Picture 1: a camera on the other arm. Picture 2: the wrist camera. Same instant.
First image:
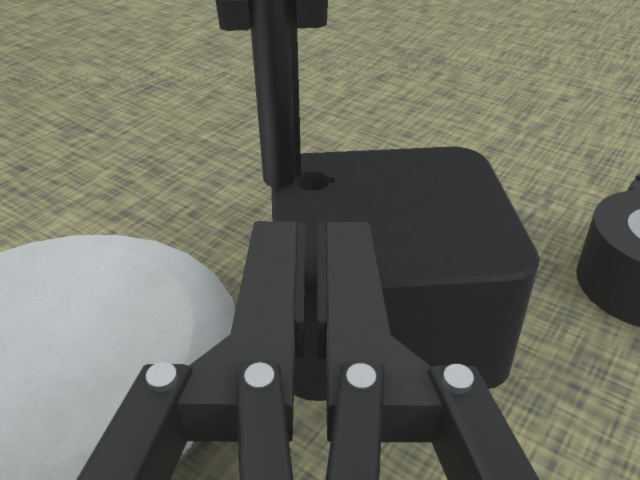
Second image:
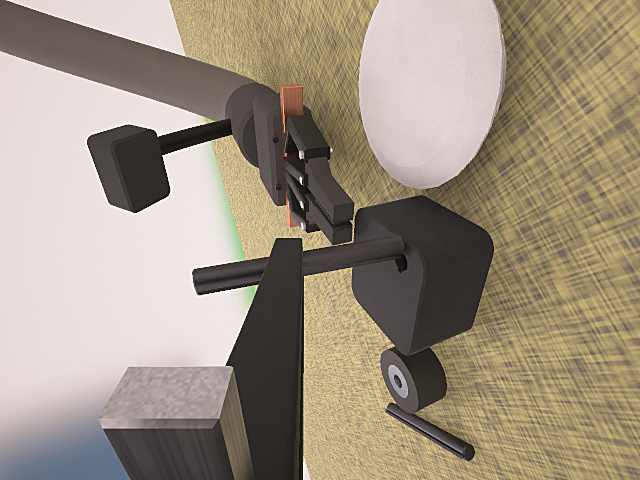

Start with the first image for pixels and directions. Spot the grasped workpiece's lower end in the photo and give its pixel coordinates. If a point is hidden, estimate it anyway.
x=279, y=178

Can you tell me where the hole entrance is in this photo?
x=312, y=181

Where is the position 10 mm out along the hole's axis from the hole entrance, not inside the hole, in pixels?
x=312, y=147

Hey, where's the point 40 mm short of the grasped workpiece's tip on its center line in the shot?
x=271, y=37

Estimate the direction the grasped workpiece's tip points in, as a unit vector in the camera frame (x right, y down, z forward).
[0.00, 0.69, 0.73]

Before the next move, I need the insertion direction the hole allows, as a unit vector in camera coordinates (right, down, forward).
[0.01, 0.78, 0.62]

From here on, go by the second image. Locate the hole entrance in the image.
x=401, y=261

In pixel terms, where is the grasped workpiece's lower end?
x=400, y=245

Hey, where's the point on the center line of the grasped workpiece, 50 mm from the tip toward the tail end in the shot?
x=283, y=265

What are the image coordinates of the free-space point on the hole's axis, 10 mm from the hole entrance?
x=381, y=267

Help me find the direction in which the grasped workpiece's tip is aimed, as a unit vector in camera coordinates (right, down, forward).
[0.95, -0.15, 0.26]

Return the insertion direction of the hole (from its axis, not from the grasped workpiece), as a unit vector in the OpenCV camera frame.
[0.90, -0.22, 0.37]

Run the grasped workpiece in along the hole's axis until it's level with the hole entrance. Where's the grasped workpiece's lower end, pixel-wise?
x=403, y=244

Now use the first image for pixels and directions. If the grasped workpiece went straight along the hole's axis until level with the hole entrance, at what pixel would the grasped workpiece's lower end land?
x=279, y=182

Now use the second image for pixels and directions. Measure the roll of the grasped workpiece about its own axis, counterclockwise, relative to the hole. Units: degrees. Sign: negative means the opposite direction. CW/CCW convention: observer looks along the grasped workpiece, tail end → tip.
12

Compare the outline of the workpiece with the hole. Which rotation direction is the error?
Counterclockwise

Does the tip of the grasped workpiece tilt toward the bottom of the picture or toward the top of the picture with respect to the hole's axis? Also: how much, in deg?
Down, 5 degrees

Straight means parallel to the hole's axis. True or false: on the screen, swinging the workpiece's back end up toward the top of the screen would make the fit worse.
True

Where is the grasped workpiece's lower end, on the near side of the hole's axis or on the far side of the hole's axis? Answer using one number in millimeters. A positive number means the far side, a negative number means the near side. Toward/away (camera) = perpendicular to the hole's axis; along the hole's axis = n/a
-5.4

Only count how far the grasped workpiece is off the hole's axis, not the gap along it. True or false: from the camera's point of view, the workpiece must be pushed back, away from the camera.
True

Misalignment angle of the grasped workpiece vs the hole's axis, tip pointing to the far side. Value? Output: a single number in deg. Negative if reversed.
-6

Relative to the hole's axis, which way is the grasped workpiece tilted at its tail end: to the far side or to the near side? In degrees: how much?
Far side, 6 degrees
